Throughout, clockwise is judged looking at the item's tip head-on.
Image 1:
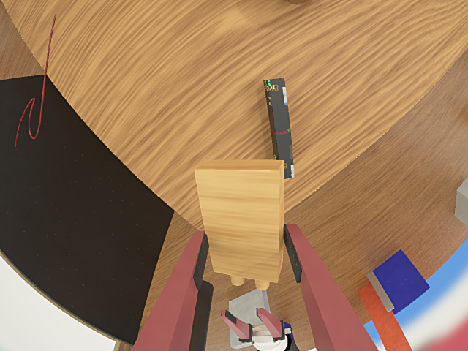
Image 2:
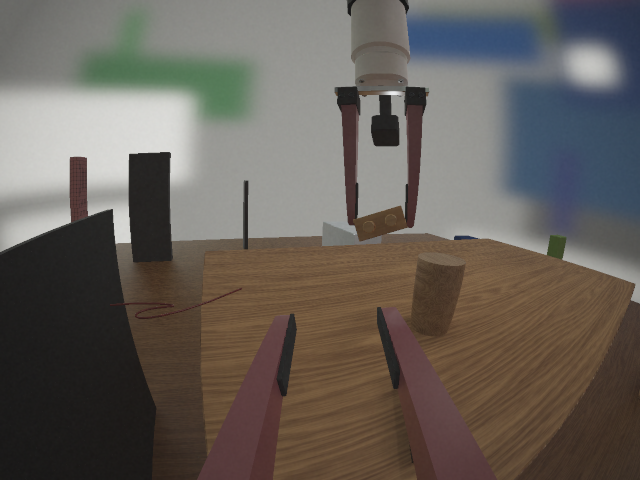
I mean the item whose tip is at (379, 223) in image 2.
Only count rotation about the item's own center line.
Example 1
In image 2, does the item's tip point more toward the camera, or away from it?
Toward
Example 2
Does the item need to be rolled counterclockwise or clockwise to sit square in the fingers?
Clockwise
